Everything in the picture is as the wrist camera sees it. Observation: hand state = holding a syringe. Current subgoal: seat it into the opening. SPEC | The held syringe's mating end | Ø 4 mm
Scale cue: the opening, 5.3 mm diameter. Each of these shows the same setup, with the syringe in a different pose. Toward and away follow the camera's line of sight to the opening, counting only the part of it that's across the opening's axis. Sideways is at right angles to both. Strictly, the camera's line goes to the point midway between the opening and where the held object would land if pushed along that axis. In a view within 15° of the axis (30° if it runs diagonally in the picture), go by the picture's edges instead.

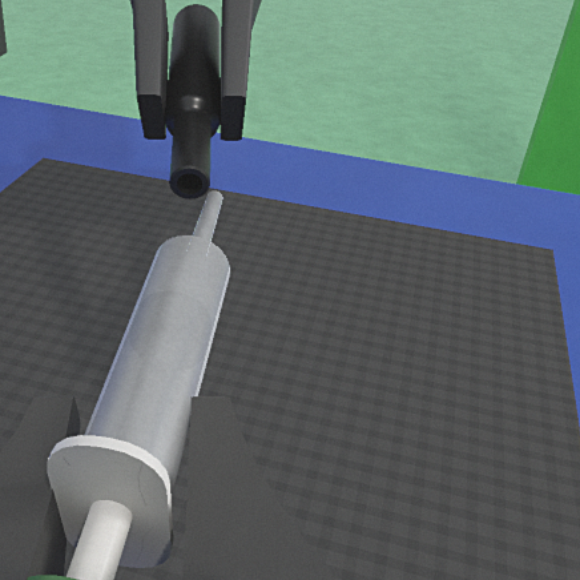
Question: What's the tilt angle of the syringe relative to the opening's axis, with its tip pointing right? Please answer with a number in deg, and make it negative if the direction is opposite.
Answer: +10
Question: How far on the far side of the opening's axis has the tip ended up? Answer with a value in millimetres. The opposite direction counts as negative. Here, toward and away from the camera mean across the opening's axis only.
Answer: +1.2
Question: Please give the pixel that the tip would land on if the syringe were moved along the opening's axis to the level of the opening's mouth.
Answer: [215, 189]
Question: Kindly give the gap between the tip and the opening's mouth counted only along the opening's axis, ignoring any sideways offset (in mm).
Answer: 2.7 mm

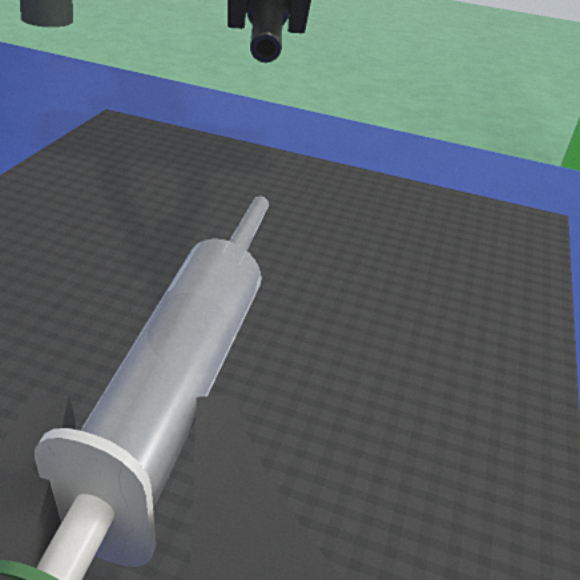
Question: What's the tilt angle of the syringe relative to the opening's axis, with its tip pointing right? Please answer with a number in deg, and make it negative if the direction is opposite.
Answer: +15
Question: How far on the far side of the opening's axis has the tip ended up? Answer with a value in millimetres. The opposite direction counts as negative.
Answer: +0.3
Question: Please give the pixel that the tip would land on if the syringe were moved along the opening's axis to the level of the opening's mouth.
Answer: [269, 49]
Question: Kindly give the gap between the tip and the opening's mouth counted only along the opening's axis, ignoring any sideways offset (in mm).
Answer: 67.4 mm

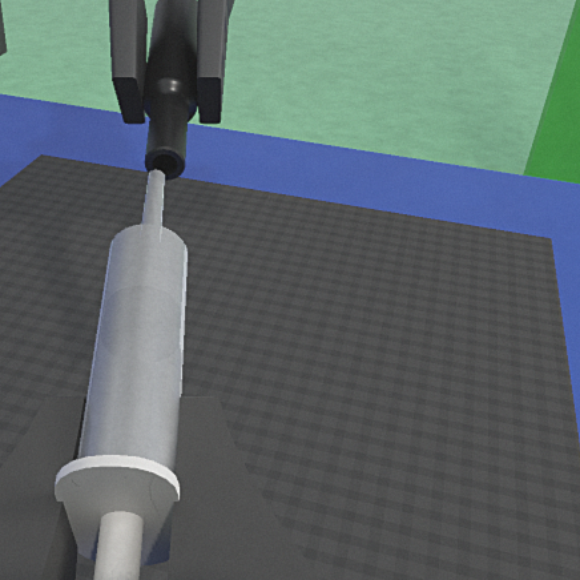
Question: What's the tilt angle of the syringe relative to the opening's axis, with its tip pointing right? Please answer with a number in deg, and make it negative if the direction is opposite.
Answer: 0
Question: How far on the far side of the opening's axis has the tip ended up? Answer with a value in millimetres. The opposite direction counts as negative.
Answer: -0.7
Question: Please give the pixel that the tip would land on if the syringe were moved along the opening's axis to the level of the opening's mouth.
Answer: [158, 161]
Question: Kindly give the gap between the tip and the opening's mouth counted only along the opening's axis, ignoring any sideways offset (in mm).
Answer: 5.1 mm

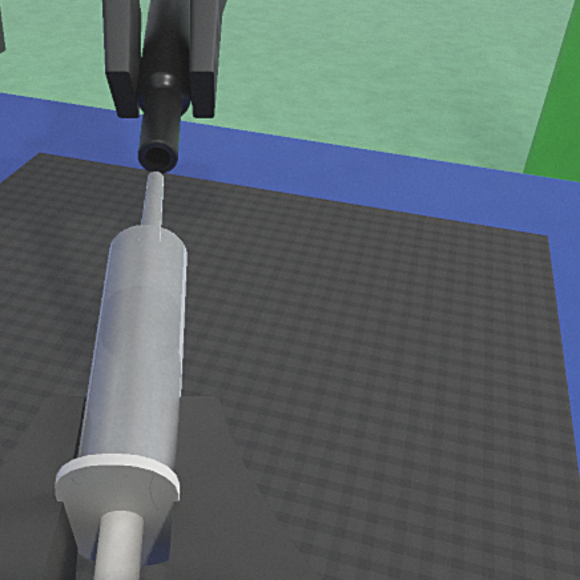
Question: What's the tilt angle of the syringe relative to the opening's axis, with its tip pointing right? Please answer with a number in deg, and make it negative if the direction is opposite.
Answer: 0
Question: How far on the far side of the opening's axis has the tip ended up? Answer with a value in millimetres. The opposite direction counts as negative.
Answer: 0.0
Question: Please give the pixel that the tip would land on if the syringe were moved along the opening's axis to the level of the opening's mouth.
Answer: [157, 158]
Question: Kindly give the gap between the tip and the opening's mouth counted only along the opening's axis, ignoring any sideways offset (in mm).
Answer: 6.9 mm

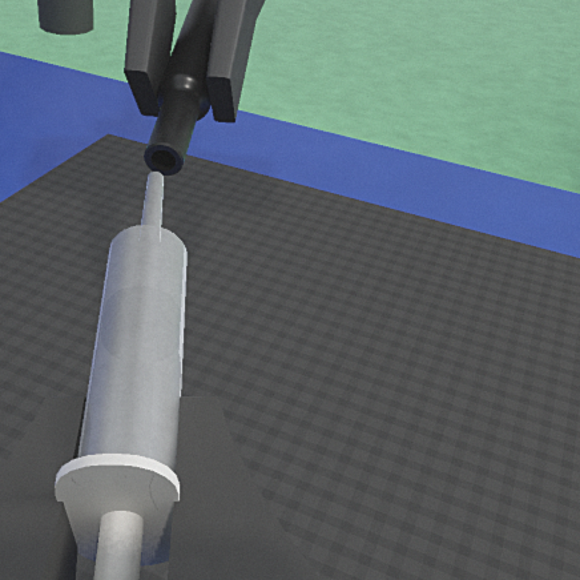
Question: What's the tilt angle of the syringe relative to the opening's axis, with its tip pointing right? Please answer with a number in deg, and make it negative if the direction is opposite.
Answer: -8
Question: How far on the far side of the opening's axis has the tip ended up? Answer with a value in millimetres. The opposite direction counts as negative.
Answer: -1.1
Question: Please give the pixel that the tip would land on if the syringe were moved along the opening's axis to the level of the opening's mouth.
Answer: [163, 156]
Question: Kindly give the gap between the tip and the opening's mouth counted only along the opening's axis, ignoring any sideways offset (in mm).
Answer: 7.6 mm

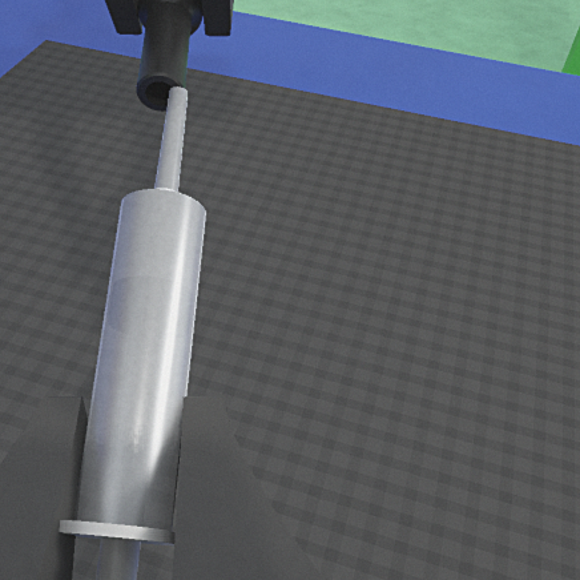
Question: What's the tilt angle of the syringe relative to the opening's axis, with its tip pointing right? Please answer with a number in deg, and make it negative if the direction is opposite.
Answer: +1
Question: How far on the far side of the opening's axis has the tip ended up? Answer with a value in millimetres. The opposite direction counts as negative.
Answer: -1.3
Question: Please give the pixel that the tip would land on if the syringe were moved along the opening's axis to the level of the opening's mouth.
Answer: [179, 90]
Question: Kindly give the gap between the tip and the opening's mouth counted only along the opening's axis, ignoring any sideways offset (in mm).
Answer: 0.6 mm

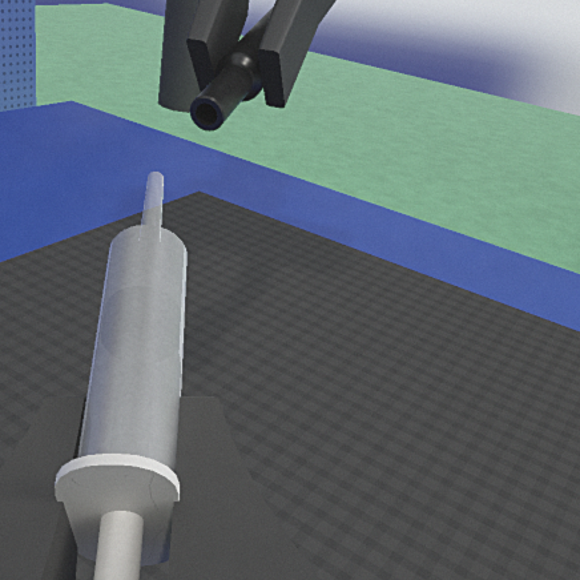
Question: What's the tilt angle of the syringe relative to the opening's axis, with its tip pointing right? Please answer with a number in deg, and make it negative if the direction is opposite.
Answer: -20
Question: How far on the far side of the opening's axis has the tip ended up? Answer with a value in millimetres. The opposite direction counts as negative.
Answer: +1.8
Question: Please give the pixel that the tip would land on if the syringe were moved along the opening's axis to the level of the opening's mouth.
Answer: [204, 122]
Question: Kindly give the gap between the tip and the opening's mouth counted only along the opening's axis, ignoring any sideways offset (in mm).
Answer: 28.7 mm

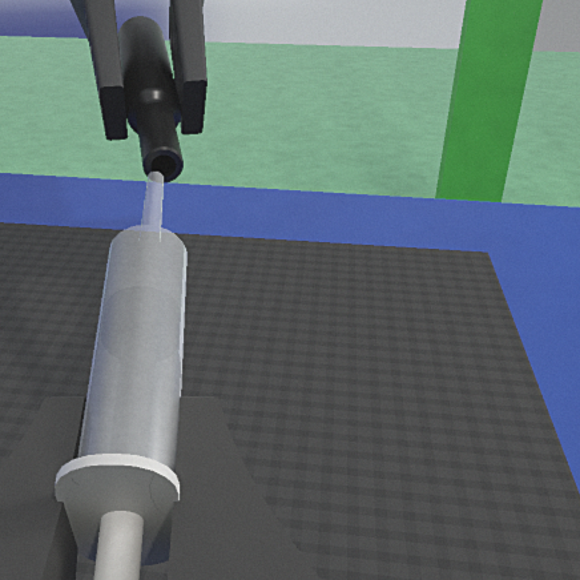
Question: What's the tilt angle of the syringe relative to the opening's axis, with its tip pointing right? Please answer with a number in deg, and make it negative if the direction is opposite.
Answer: +9
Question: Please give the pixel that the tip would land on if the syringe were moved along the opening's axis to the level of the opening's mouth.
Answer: [154, 167]
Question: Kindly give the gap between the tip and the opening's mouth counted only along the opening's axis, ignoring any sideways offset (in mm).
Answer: 4.4 mm
